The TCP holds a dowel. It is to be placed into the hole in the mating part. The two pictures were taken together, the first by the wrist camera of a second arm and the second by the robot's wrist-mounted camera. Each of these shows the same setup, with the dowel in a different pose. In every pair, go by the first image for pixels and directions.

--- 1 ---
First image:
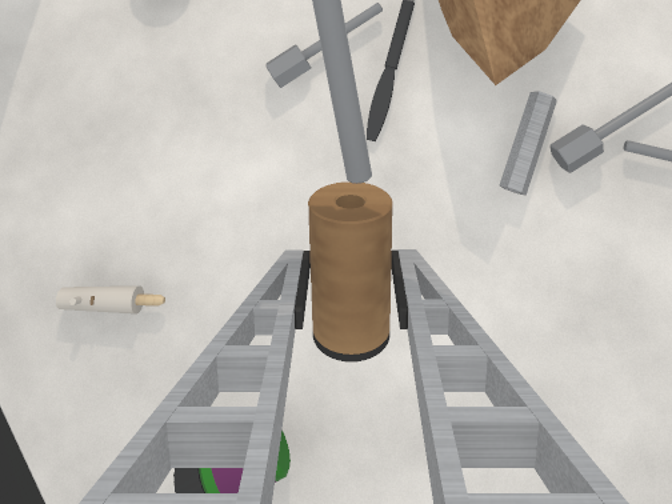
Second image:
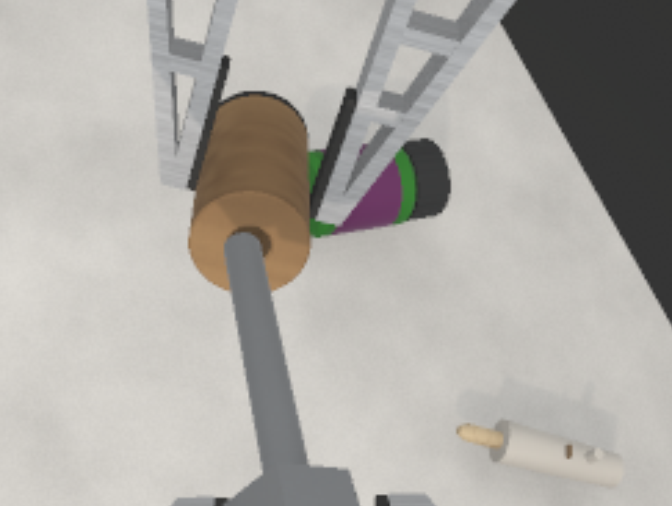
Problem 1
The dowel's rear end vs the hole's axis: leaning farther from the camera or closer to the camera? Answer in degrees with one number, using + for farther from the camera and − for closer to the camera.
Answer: +2

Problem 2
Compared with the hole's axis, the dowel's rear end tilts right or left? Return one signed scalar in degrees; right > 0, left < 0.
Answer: -10

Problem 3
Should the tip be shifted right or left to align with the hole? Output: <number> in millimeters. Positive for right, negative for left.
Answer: -2

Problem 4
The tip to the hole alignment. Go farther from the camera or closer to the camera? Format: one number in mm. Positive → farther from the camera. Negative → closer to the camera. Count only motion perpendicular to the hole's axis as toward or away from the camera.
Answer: +4
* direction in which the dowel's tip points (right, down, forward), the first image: [0.18, 0.94, 0.29]

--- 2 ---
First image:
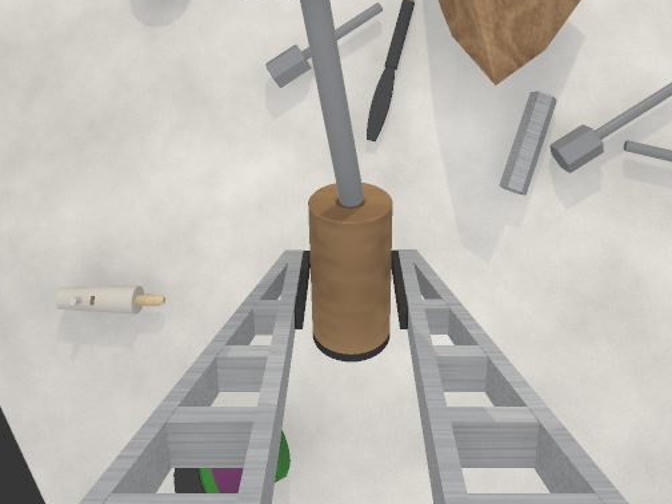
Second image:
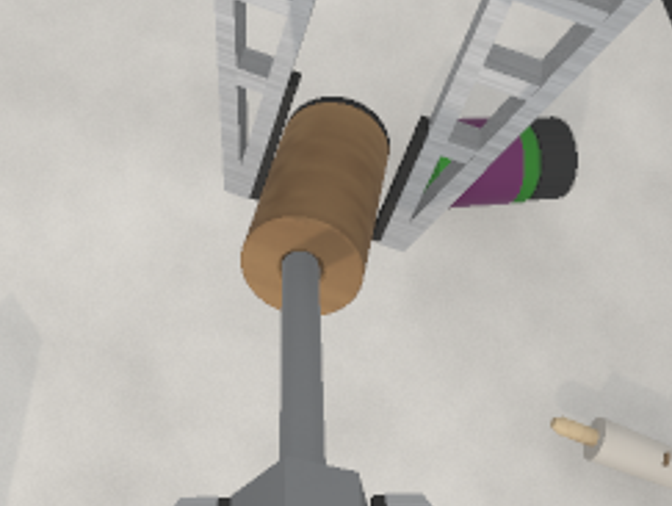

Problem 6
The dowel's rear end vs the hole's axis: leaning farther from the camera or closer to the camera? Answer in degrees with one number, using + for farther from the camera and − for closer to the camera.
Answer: -7

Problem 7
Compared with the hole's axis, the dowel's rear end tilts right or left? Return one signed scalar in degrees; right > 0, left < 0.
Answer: -8

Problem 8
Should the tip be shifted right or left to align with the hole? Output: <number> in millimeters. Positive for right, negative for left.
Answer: 0

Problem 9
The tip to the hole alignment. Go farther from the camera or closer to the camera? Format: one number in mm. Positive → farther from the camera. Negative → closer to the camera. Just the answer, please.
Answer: +1
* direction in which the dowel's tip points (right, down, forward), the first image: [0.16, 0.88, 0.44]

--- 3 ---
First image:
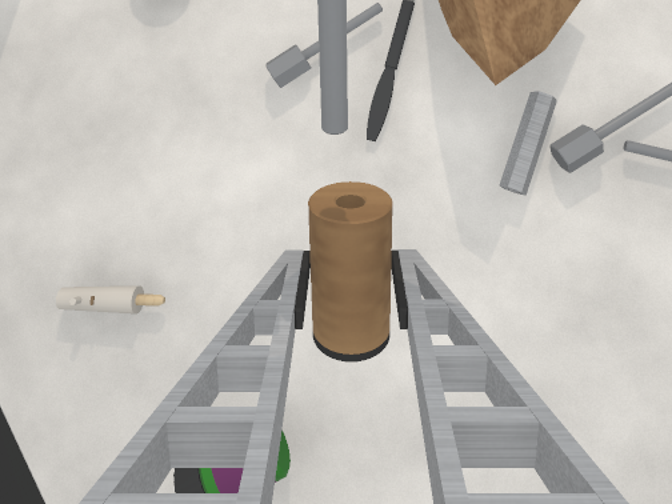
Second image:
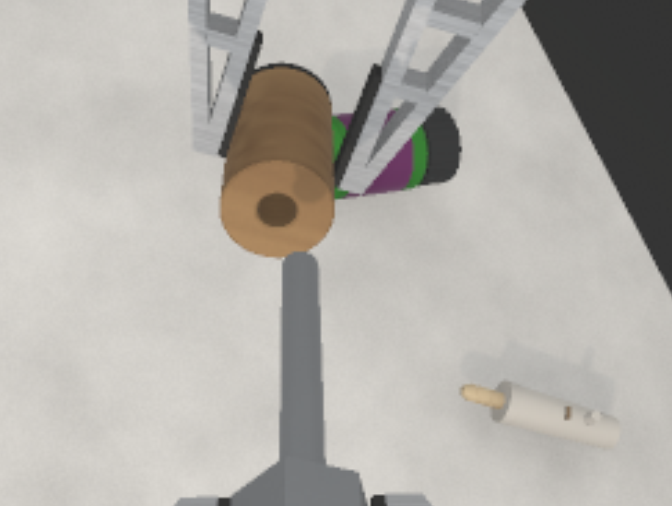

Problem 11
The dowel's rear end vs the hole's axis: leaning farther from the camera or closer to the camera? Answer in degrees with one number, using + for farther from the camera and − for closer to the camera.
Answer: -2

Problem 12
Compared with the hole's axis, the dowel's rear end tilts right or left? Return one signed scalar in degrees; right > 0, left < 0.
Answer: 0

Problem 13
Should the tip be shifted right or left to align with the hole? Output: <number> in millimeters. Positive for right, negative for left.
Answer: +3

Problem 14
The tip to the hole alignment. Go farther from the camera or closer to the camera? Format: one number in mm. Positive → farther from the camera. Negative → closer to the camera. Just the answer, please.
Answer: +3
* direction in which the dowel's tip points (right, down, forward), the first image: [0.02, 0.93, 0.37]
